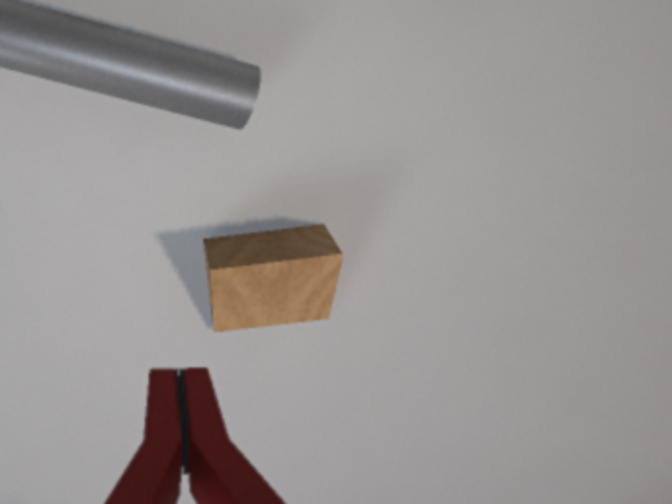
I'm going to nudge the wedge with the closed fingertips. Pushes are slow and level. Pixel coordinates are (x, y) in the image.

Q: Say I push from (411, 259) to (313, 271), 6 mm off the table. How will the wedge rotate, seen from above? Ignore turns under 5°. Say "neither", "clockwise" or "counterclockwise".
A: neither
